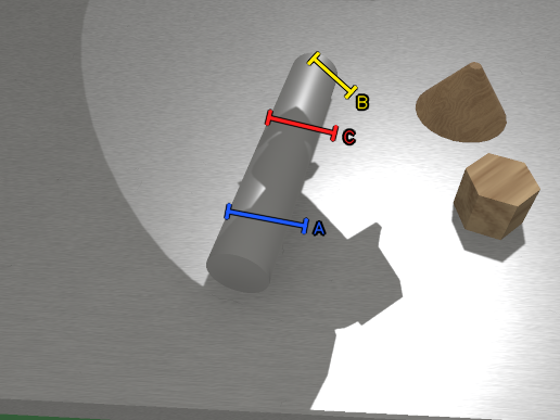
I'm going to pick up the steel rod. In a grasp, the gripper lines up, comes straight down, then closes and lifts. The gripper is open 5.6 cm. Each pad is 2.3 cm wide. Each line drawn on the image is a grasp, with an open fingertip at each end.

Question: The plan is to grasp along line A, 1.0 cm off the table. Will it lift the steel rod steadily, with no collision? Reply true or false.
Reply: false
